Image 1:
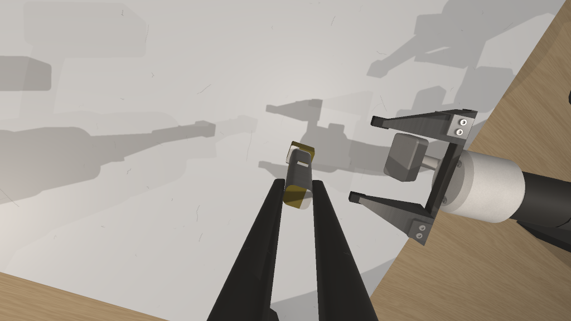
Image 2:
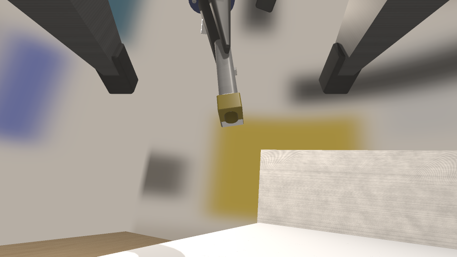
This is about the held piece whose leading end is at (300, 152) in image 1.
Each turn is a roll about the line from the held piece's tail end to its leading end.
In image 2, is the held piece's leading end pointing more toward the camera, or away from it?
toward
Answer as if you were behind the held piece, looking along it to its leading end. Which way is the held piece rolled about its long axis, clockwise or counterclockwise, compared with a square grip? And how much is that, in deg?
17° clockwise
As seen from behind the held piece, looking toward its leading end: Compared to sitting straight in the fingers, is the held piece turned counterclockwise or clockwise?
clockwise
